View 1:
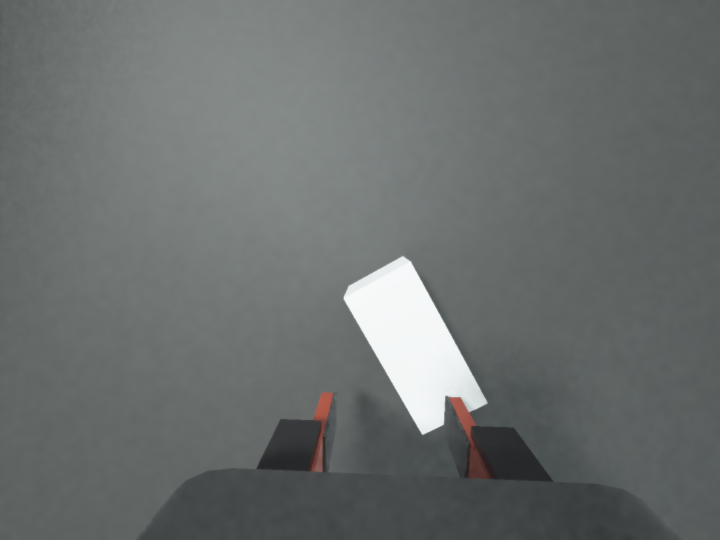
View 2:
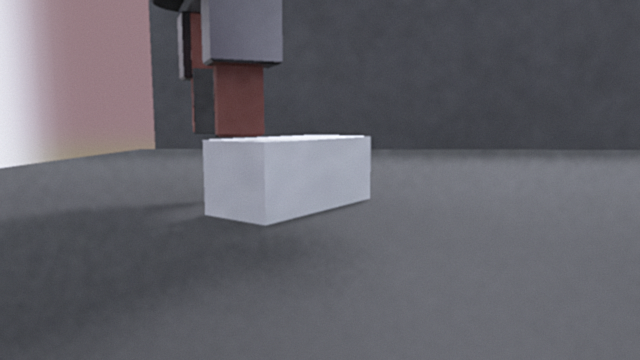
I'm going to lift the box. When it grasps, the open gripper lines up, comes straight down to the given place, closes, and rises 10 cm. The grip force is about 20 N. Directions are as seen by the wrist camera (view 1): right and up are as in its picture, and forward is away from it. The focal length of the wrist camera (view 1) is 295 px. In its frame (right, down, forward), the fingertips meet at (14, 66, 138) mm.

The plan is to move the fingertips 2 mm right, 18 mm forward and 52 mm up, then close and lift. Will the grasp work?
Yes.

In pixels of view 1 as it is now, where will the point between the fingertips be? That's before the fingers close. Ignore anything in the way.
(390, 296)

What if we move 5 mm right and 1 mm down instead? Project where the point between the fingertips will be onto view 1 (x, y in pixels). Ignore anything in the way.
(401, 413)
